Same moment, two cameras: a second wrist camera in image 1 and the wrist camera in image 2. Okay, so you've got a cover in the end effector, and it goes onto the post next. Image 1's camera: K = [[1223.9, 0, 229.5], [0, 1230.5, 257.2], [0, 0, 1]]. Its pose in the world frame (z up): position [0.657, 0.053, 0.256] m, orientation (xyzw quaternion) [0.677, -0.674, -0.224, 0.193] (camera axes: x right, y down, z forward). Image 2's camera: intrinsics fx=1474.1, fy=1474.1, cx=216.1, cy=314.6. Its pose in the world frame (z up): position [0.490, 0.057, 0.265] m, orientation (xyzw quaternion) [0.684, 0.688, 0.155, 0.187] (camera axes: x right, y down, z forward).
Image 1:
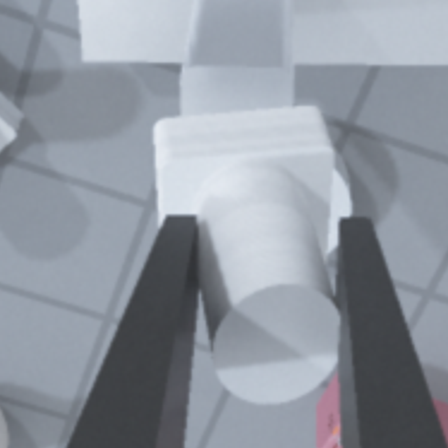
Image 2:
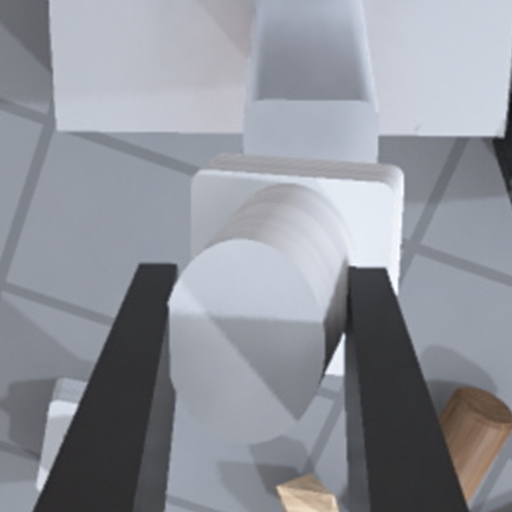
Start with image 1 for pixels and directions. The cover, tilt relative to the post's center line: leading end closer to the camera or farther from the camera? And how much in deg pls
8 deg closer
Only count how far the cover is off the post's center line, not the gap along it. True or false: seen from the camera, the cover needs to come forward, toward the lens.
False
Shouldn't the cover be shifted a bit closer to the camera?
No
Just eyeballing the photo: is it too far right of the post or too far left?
It's too far right.
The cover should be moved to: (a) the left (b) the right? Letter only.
a
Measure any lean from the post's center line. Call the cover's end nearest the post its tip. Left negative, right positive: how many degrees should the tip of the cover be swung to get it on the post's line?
12°
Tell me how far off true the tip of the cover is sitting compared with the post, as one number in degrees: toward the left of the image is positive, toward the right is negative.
12°
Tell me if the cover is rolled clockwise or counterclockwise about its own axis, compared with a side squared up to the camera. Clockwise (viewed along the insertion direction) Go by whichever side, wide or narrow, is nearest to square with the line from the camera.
Clockwise
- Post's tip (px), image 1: (236, 117)
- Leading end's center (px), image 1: (237, 176)
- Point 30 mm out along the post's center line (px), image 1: (228, 219)
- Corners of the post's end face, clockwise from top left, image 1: (179, 66), (293, 67), (291, 167), (183, 165)
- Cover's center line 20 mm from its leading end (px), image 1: (260, 272)
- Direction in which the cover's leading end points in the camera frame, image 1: [-0.15, -0.68, 0.72]
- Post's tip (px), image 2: (310, 163)
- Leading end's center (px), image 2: (303, 252)
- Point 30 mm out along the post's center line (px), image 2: (312, 262)
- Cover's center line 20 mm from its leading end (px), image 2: (270, 303)
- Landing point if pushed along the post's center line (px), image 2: (302, 180)
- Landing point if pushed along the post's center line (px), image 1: (243, 104)
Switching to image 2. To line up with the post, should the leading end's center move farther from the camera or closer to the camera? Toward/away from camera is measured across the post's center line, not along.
Closer
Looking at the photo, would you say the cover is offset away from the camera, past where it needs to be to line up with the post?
Yes
